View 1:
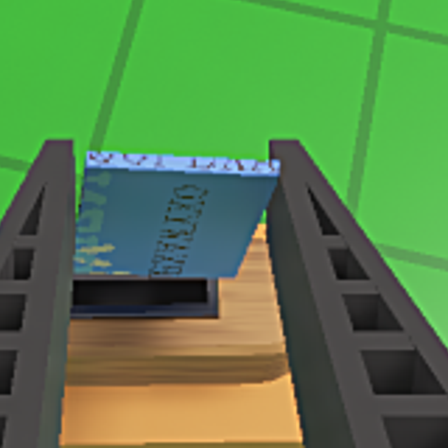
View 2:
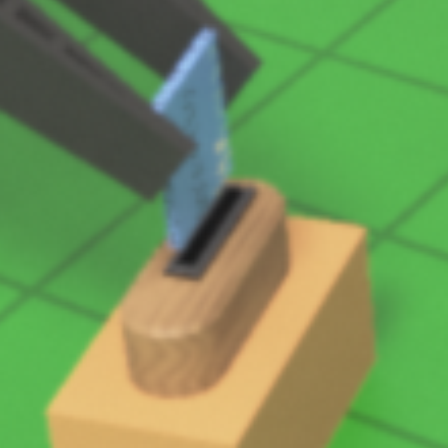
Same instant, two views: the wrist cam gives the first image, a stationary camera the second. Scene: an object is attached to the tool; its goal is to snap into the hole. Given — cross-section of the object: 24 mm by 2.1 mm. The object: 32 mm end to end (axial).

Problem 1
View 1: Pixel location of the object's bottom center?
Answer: (152, 269)

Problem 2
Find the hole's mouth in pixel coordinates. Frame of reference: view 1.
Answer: (121, 292)

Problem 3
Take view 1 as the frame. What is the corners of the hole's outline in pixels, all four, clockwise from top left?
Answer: (34, 280), (207, 278), (208, 304), (34, 306)

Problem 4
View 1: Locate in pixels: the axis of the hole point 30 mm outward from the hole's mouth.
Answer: (128, 204)

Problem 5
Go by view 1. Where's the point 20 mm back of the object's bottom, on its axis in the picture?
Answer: (171, 207)

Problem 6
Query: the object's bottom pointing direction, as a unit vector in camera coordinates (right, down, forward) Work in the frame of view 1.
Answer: [-0.11, 0.53, 0.84]

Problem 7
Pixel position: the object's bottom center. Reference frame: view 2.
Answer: (201, 208)

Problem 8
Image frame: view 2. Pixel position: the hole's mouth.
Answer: (210, 226)

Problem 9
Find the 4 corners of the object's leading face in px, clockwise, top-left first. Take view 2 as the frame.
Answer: (221, 168), (232, 170), (180, 249), (170, 247)

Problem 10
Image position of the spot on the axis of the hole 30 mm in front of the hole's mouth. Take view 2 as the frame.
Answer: (194, 90)

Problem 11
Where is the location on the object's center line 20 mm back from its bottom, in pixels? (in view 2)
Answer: (189, 122)

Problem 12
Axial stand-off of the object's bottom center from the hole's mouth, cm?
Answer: 0.70 cm

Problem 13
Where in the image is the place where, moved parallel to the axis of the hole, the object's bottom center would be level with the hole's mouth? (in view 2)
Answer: (205, 239)

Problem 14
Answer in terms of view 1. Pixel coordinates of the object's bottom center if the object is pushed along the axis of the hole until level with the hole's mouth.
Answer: (150, 287)

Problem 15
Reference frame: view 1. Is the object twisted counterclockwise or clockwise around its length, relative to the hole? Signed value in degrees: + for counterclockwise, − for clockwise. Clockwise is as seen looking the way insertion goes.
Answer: -2

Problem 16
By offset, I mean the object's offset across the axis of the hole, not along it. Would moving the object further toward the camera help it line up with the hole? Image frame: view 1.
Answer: Yes

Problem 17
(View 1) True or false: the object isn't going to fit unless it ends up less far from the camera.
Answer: True

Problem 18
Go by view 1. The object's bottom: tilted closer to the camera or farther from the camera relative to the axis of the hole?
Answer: Closer

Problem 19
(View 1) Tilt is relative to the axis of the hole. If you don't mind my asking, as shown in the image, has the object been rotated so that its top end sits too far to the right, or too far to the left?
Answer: Its top end sits 4° too far to the right.

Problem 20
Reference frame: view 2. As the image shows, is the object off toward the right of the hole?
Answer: No
